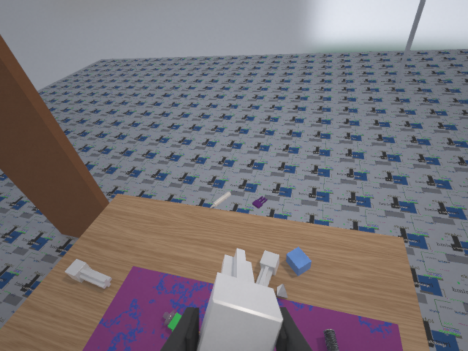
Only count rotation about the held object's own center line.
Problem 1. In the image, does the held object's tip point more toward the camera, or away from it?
away
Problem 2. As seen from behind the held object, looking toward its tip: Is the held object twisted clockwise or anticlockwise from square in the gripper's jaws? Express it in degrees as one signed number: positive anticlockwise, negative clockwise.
-16.6
